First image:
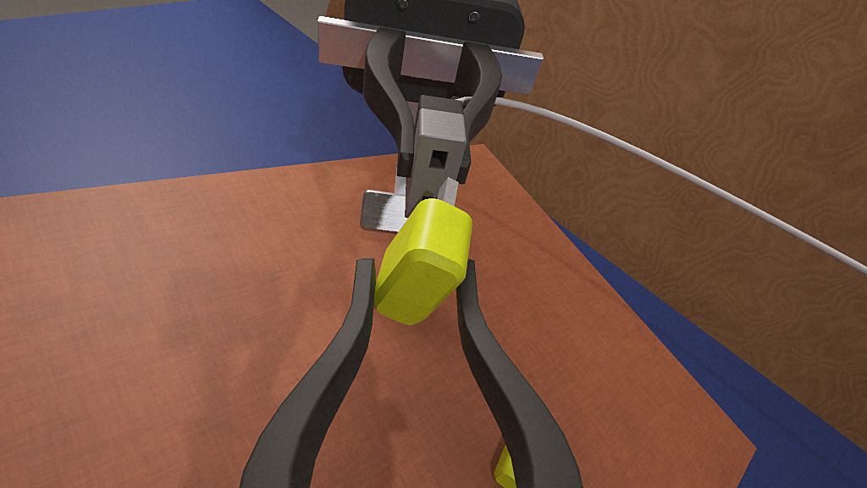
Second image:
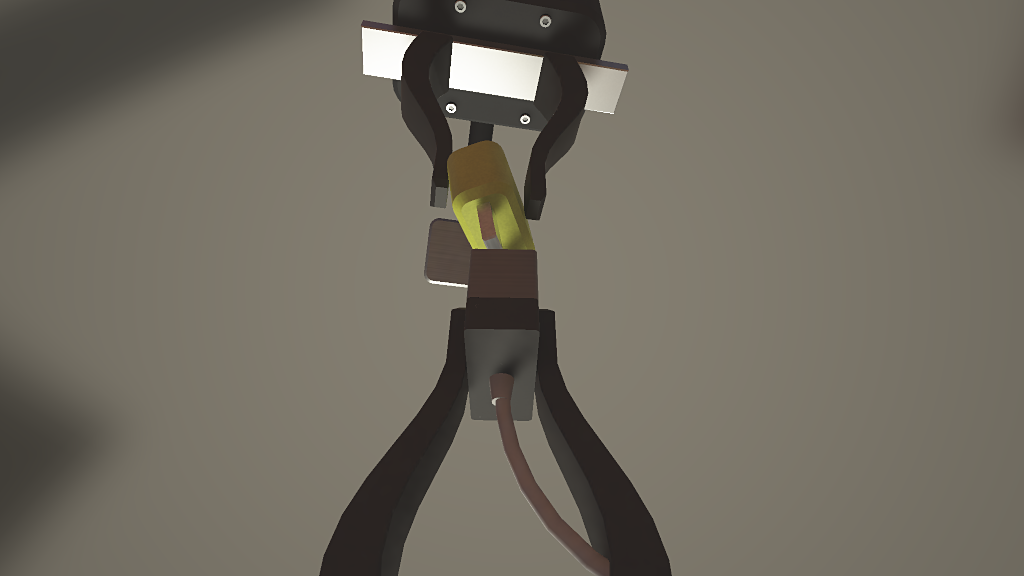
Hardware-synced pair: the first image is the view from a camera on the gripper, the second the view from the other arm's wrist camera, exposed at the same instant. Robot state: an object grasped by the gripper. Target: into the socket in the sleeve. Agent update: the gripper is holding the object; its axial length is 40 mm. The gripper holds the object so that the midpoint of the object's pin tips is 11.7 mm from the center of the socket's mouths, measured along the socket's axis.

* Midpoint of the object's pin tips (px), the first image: (434, 204)
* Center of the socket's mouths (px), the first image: (433, 183)
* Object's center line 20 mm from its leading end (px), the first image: (425, 245)
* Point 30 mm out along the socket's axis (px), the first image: (434, 244)
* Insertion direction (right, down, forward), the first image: [-0.01, -0.75, 0.66]
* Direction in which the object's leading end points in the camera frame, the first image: [0.15, -0.72, 0.67]
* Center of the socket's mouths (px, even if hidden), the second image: (503, 301)
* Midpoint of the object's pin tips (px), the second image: (504, 270)
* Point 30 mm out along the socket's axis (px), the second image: (505, 227)
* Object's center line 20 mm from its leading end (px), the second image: (495, 224)
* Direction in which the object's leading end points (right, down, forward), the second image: [0.16, 0.74, -0.65]
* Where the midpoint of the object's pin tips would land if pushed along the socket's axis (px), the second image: (503, 302)
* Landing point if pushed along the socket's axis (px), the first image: (433, 182)

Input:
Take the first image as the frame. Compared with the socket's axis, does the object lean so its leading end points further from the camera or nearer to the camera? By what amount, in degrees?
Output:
2 deg further

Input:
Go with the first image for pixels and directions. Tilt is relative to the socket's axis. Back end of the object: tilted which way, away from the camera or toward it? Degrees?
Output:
Toward the camera, 2°

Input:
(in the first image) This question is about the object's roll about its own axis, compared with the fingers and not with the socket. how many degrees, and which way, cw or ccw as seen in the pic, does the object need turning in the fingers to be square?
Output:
26° ccw

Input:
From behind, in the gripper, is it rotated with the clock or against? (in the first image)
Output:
with

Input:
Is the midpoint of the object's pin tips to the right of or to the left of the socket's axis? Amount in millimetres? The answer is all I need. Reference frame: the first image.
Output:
0.2 mm right

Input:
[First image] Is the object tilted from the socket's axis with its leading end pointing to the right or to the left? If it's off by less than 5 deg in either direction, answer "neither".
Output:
Right

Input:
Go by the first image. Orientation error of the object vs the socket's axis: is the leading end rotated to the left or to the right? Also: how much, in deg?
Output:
9 deg right

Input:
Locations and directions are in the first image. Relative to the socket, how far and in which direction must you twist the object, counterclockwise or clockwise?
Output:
Twist it 17° counterclockwise.

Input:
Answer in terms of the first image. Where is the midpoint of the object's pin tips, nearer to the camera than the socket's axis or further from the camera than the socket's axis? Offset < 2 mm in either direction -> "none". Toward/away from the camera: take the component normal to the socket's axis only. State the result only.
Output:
none

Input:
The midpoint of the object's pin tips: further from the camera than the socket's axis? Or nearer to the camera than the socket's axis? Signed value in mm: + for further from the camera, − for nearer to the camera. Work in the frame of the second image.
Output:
0.3
